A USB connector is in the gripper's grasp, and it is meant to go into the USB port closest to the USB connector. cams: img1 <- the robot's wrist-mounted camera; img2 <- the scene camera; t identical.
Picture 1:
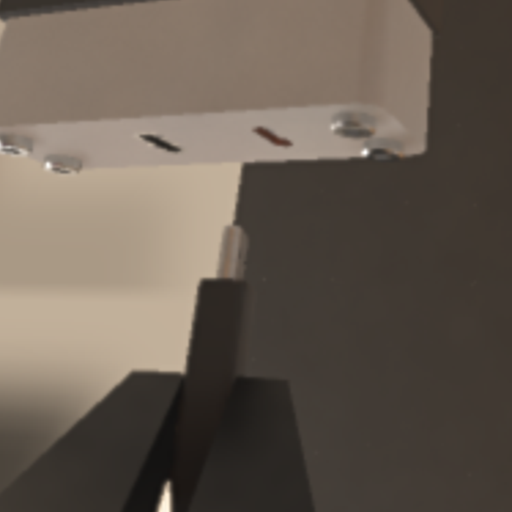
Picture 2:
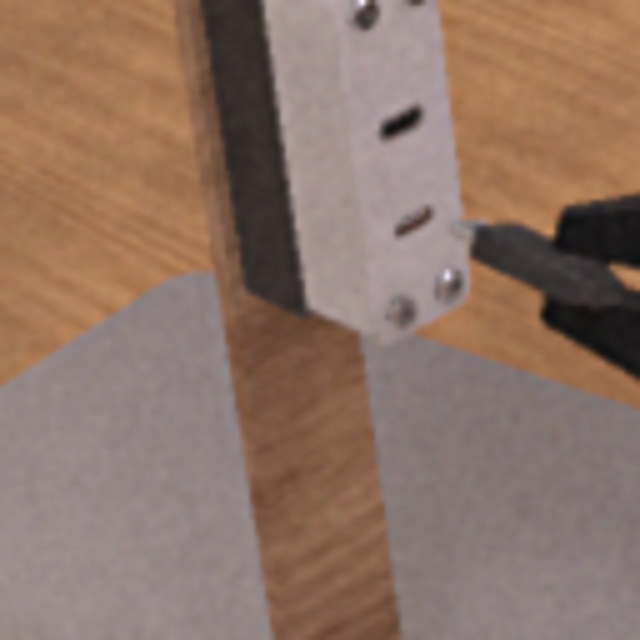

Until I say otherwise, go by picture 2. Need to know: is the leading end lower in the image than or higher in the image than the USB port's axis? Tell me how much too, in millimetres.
Higher, 2.7 mm
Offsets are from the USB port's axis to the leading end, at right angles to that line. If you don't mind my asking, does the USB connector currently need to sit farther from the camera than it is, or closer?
farther
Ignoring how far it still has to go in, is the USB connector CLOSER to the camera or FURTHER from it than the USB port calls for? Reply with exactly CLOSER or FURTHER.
CLOSER
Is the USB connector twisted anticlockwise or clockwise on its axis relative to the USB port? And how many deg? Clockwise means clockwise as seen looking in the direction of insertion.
Can't tell exactly from this view: somewhere between 37 deg clockwise and 5 deg clockwise. I'd look again from closer, or from another side.
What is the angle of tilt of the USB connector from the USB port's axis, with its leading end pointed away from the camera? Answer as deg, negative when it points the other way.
-1
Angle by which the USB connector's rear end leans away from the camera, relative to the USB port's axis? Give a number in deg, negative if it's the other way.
1
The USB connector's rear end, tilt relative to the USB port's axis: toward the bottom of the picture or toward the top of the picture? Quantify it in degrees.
Down, 1 deg
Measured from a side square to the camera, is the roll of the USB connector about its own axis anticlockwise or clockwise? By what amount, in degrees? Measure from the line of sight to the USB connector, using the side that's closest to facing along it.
Hard to tell from this view: somewhere between 6 deg anticlockwise and 42 deg anticlockwise. I'd look again from closer, or from another side.
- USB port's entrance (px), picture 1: (273, 137)
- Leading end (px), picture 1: (236, 231)
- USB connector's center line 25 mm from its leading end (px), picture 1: (207, 439)
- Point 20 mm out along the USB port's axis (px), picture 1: (251, 283)
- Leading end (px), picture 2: (464, 226)
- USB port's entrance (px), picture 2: (413, 221)
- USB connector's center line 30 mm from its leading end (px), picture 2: (588, 284)
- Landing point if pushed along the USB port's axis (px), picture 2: (412, 203)
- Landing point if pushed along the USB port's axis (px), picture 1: (251, 138)
